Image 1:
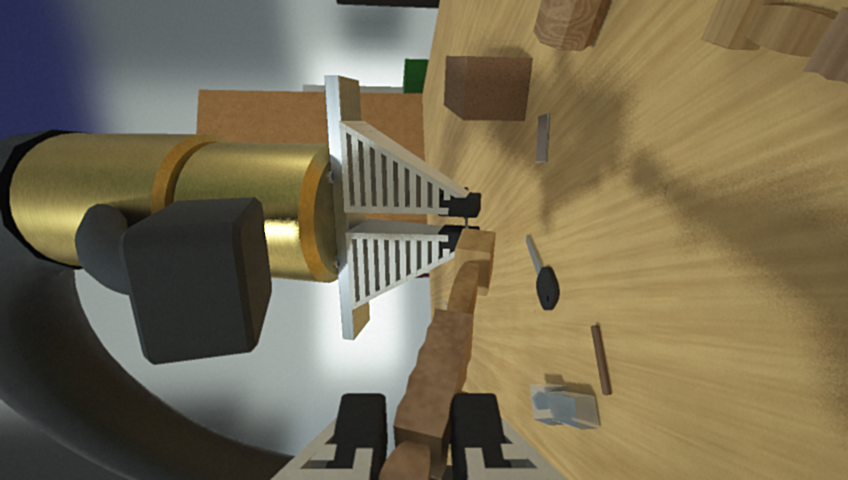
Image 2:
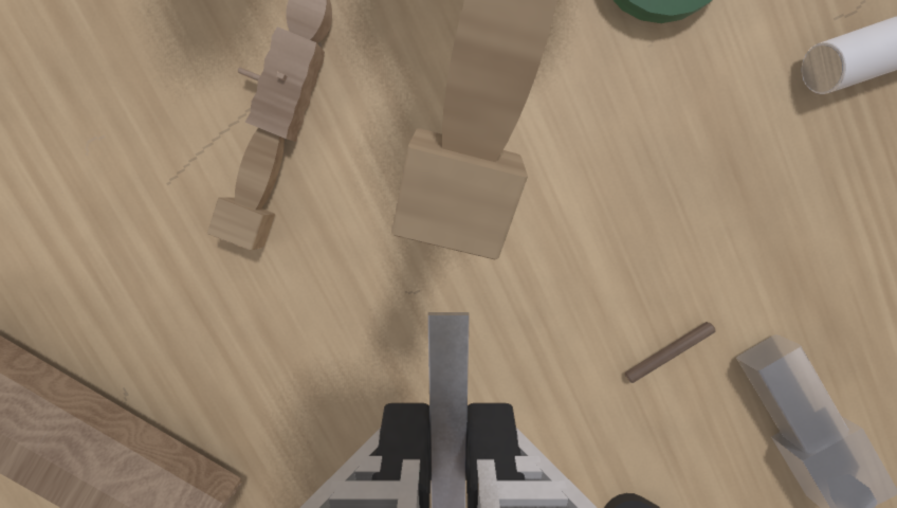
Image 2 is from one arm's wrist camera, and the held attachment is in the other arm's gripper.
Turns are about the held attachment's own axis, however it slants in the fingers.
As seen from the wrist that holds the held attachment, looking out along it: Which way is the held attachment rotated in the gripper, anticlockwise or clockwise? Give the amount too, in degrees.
1 deg anticlockwise
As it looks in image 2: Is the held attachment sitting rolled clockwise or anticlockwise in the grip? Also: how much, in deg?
1 deg anticlockwise
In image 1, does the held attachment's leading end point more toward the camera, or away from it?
away
